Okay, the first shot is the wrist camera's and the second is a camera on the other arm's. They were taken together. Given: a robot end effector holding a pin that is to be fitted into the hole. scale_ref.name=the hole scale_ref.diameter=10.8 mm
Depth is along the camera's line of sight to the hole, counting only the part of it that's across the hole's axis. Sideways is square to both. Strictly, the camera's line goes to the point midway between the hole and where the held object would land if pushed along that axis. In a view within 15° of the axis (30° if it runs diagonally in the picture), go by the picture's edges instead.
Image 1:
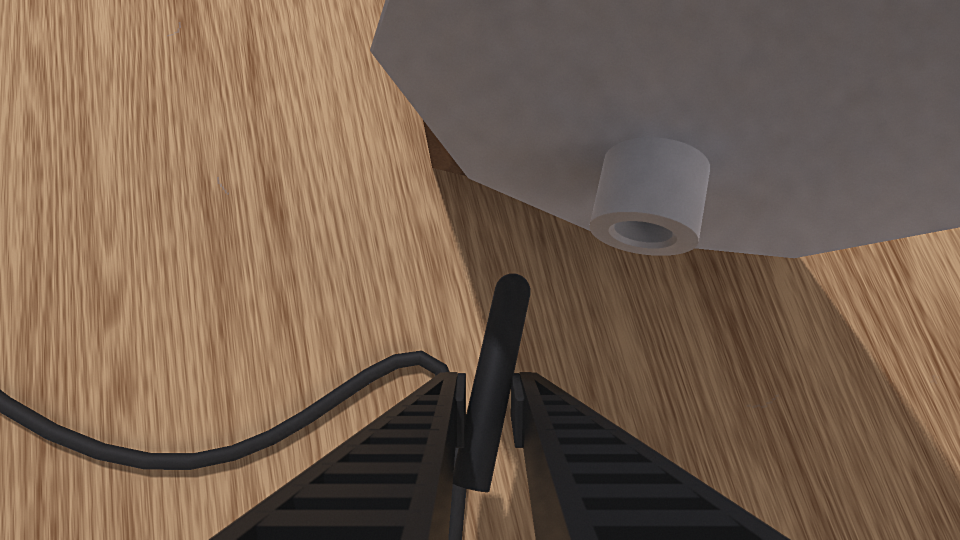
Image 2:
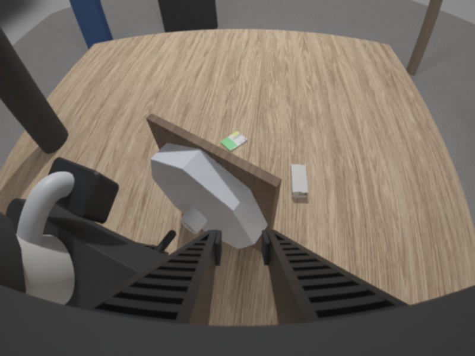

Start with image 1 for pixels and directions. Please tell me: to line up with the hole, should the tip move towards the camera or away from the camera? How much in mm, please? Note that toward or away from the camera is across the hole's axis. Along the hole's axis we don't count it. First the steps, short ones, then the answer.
Image 1: tip at (516, 274), hole at (642, 235)
Image 2: tip at (174, 230), hole at (188, 227)
Let g be the gap along the axis, d the offset away from image 1's camera, and s the offset to the right in image 1
s ≈ -24.0 mm
In image 1 it looks 14.0 mm out along the axis: 0.92 g + 0.38 d + 0.05 s = 14.0
In image 2 it looks -8.3 mm across the axis (right is positive): 0.51 d + 0.86 s = -8.3
Solving: g = 6.5 mm, d = 24.2 mm
Final answer: 24.2 mm towards

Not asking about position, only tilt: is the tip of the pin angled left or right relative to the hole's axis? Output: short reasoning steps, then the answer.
Tip at (516, 274)
30 mm back along its center line: (489, 399)
If it were straight, that would be at (484, 398)
The difference has a component of 4.7 px right
At about 4.41 px/mm, that's 4.7 / 4.41 = 1.1 mm
Its back end leans asin(1.1 / 30) = 2° that way, so its tip points left
Final answer: Left

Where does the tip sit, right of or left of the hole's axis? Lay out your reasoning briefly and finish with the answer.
Tip at (516, 274), hole at (642, 235)
Gap along the axis ≈ 6.3 mm
Pushed straight in, it lands at (522, 250)
Its miss has a component of 111.5 px left
Scale that way ≈ 4.65 px/mm
Offset = 111.5 / 4.65 = 24.0 mm
Final answer: Left
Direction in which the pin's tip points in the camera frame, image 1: [0.22, -0.94, 0.26]
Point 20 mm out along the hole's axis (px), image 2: (174, 243)
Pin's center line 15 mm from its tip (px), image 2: (165, 242)
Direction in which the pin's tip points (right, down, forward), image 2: [0.54, -0.71, 0.45]
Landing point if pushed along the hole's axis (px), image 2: (178, 226)
